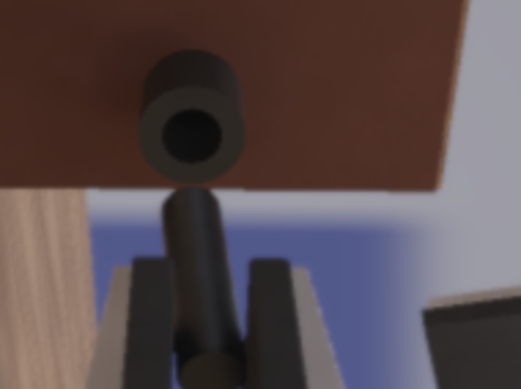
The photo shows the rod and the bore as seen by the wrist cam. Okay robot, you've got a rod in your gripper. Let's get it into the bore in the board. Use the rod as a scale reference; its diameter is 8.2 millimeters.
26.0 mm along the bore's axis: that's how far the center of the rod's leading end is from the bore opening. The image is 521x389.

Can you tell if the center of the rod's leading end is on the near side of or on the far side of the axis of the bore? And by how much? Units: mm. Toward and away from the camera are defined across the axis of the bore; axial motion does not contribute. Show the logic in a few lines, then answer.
Leading end at x=190, y=209, bore at x=192, y=136
Gap along the axis ≈ 26.0 mm
Pushed straight in, it lands at x=190, y=126
Its miss has a component of 10.3 px to the near side
Scale that way ≈ 5.89 px/mm
Offset = 10.3 / 5.89 = 1.7 mm
Answer: near side, 1.7 mm
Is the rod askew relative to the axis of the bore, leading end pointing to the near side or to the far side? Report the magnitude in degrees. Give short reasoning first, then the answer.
If it were straight, the rod would be seen about 29° from end-on
It's seen about 35° from end-on
Its back end leans 35 - 29 = 6° to the far side, so its leading end points to the near side
Answer: near side, 6 degrees
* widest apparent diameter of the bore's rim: 61 px
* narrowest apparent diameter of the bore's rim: 55 px
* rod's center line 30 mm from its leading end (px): x=210, y=359
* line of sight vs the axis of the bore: 26 degrees
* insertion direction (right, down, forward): [0.01, -0.54, 0.84]
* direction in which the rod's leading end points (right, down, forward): [-0.06, -0.62, 0.78]
